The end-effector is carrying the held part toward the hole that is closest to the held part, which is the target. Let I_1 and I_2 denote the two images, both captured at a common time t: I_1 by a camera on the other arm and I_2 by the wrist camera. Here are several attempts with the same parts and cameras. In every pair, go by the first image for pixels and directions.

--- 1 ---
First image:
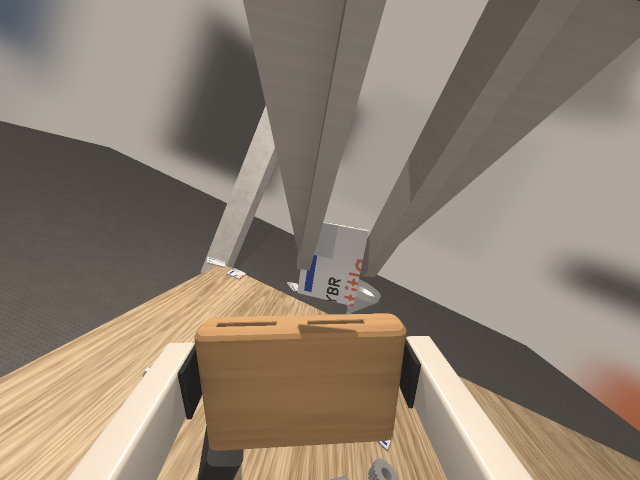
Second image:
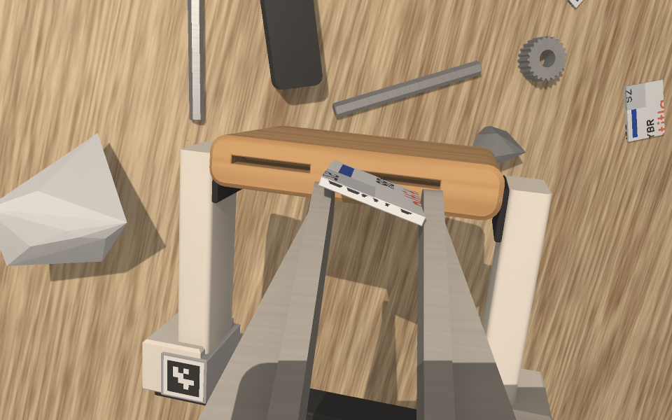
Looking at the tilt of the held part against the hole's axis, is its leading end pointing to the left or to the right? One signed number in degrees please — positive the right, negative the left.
-8

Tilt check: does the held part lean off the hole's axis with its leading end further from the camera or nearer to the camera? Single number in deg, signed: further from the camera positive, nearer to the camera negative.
-1

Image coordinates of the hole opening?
(335, 321)

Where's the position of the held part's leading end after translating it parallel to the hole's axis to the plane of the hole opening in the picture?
(324, 320)

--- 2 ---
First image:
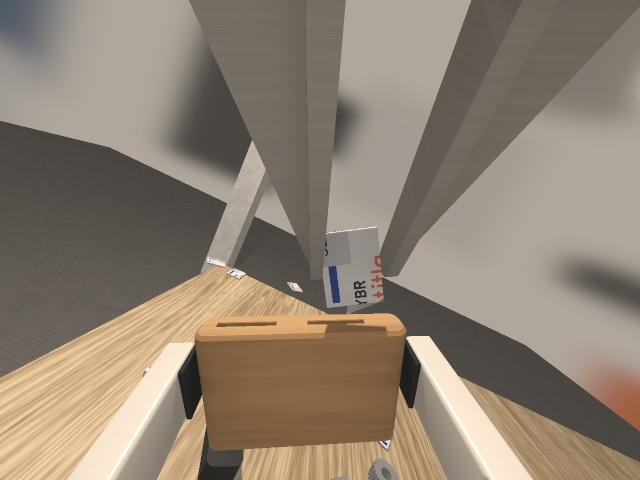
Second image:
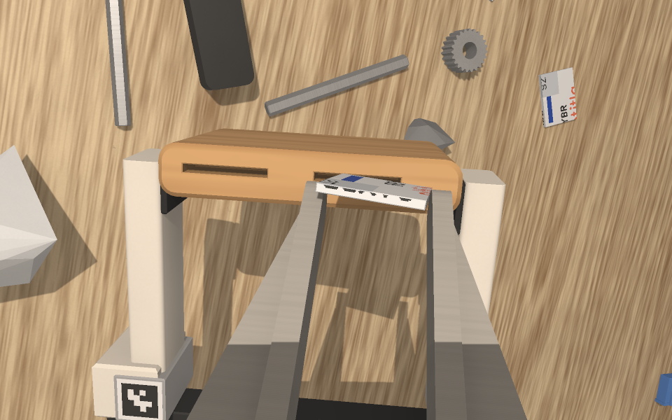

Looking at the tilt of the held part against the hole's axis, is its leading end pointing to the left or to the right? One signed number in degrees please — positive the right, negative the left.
9

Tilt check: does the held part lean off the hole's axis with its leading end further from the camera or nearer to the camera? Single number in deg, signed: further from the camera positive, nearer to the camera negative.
-2

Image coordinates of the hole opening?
(335, 321)

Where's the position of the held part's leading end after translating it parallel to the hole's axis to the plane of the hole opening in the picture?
(354, 320)

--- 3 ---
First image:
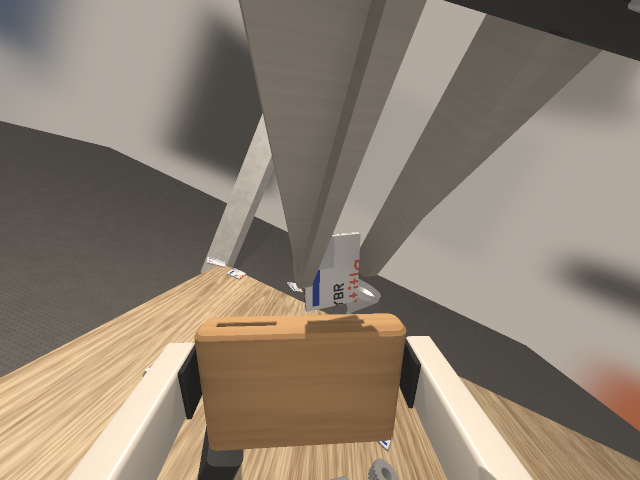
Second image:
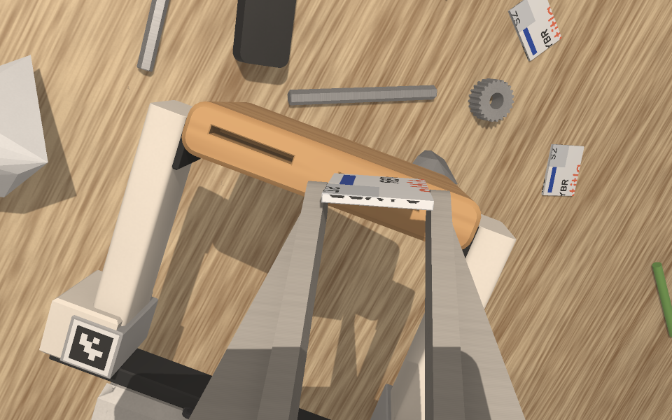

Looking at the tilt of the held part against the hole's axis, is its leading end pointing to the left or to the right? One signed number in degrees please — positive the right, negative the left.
1

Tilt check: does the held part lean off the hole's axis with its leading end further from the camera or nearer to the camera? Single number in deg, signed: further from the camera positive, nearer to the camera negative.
2

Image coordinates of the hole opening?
(335, 321)

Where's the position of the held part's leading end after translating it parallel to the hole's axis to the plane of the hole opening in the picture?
(331, 316)

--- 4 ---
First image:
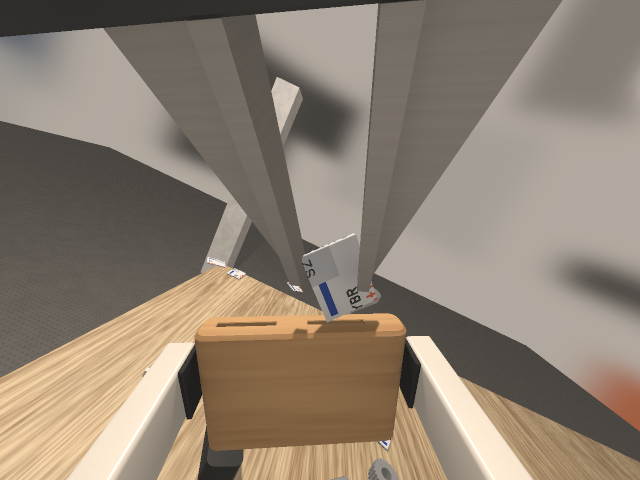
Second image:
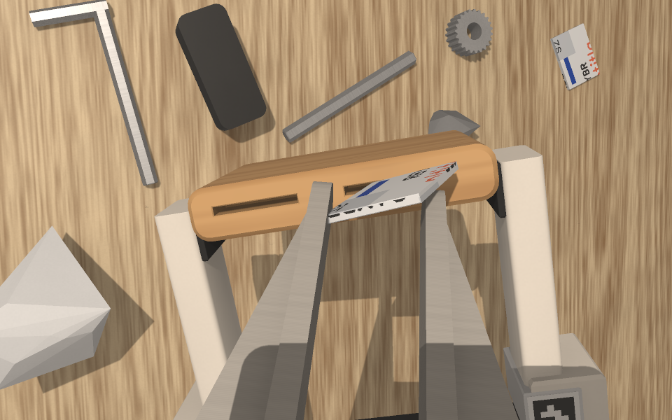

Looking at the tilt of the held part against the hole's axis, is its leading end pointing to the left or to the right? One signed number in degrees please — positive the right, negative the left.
20

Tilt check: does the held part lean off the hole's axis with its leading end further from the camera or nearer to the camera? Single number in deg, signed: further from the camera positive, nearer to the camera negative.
7

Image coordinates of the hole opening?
(335, 321)

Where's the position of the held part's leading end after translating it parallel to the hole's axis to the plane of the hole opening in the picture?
(351, 318)

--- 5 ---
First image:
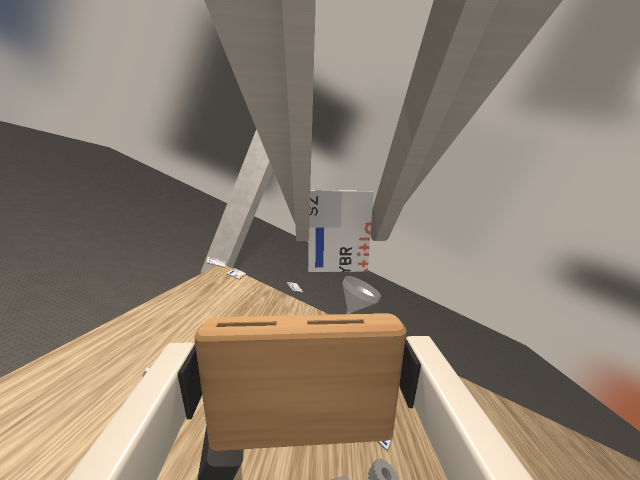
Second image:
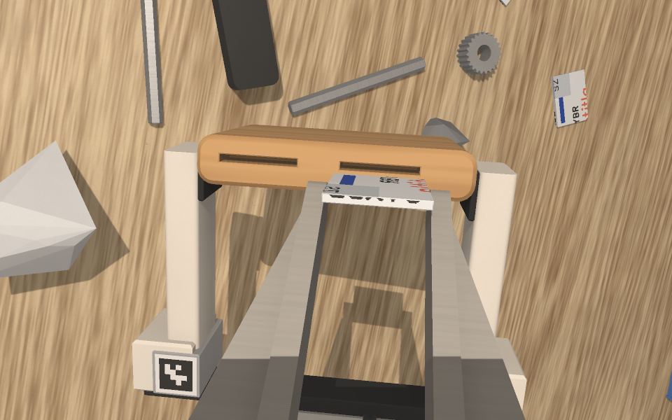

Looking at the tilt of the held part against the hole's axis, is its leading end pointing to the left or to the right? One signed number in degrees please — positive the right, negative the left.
0

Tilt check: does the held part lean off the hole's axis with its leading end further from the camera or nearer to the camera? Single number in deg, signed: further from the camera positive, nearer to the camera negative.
0

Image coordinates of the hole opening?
(335, 321)

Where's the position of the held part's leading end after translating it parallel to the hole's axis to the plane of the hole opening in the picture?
(335, 321)

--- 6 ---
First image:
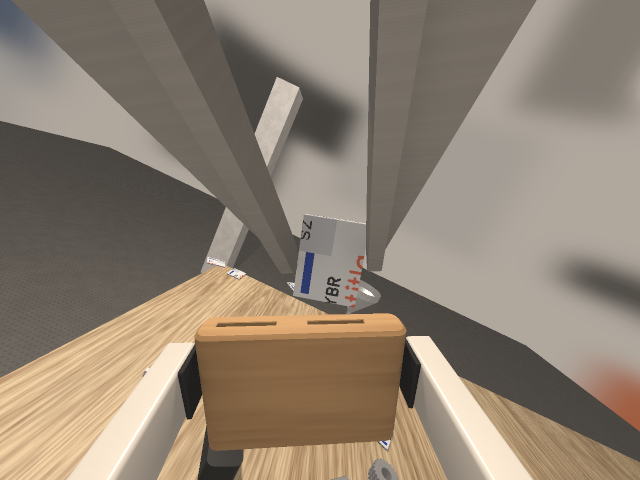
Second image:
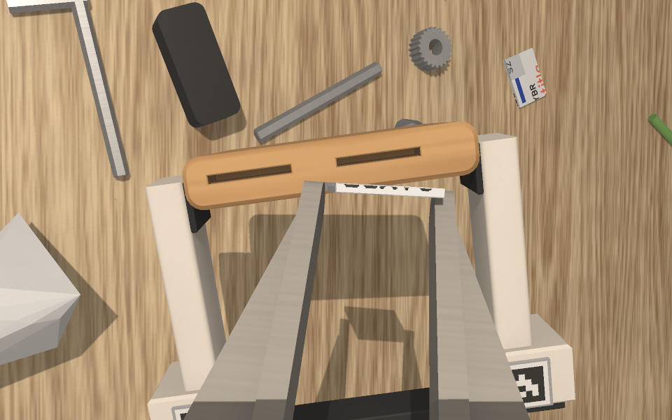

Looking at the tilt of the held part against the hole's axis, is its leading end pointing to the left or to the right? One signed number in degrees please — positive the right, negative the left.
-7

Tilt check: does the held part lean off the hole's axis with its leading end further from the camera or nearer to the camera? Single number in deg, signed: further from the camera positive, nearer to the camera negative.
-5

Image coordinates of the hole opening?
(335, 321)

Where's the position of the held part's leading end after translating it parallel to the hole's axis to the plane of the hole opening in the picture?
(322, 332)
